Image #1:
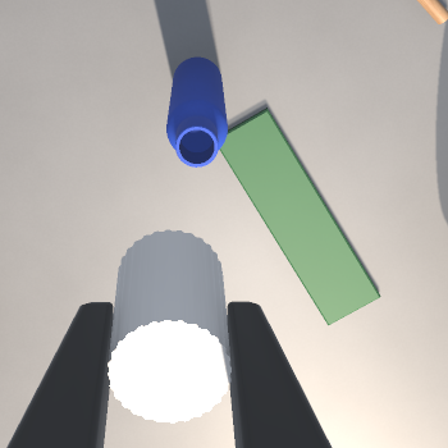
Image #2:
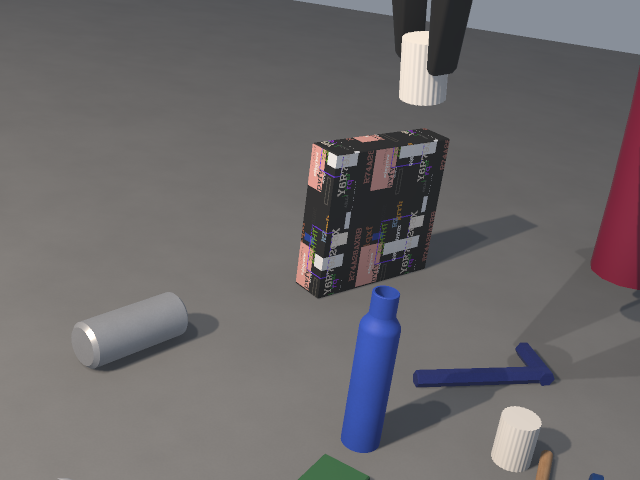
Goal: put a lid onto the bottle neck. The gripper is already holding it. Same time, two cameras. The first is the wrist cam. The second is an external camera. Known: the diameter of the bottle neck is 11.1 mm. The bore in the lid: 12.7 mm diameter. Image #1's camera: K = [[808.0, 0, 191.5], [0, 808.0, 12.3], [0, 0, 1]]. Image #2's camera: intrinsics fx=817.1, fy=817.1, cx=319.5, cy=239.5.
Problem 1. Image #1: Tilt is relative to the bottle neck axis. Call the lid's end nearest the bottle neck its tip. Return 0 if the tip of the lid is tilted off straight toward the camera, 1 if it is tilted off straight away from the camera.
0
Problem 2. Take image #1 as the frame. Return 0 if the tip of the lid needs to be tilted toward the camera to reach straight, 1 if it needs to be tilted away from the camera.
1
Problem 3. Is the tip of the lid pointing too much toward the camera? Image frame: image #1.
Yes
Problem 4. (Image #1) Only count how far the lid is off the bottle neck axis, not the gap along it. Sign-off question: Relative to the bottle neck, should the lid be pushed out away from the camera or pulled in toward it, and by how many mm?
Out away from the camera, 3.4 mm
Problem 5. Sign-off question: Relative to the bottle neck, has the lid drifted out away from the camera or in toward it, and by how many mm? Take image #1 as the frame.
In toward the camera, 3.4 mm
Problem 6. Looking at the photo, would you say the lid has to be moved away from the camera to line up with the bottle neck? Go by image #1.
Yes
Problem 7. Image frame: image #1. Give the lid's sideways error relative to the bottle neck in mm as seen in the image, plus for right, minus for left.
-4.2 mm
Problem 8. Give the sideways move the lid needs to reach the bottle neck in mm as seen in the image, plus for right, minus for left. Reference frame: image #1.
+4.2 mm
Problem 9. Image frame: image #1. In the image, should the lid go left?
No
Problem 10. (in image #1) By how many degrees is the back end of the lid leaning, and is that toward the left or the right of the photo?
2°, toward the right.
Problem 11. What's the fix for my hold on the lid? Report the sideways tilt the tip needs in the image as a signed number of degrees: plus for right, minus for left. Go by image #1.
2°
